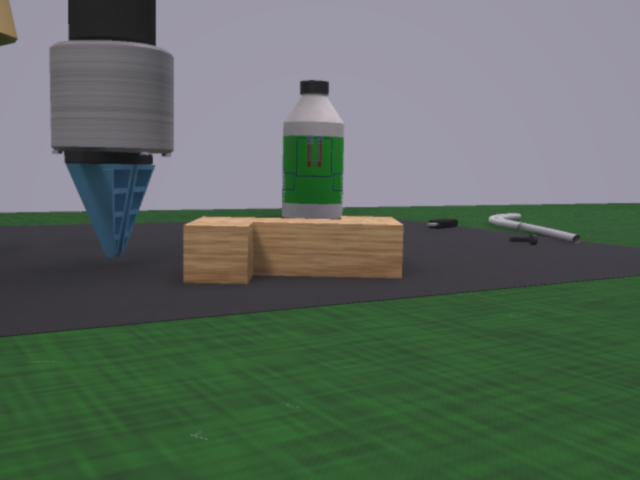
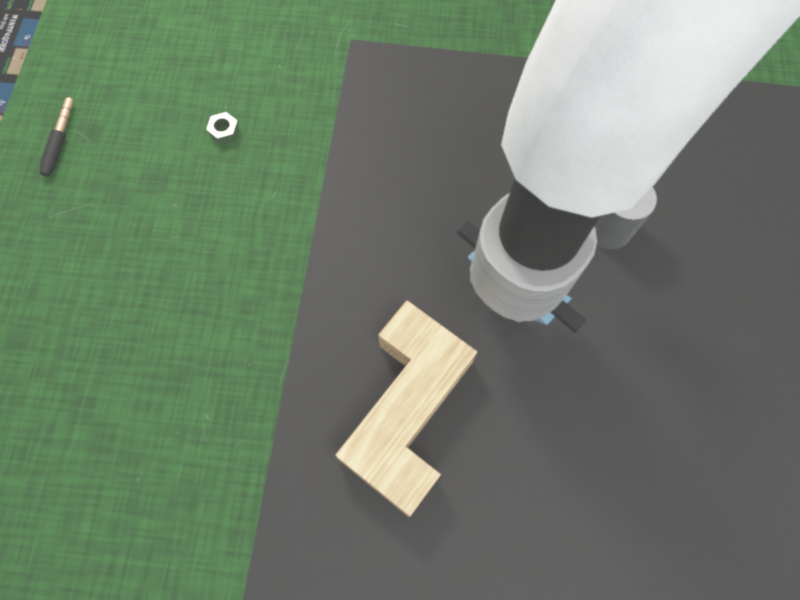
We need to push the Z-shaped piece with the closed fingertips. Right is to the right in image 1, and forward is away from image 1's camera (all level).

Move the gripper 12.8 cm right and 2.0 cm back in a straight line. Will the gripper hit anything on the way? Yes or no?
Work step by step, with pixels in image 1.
Path of the gripper's tip: (114, 256) to (365, 266)
Height above the table: 0.5 cm to 0.5 cm
After 3.9 cm, a finger hits the Z-shaped piece at (204, 216).
Answer: Yes
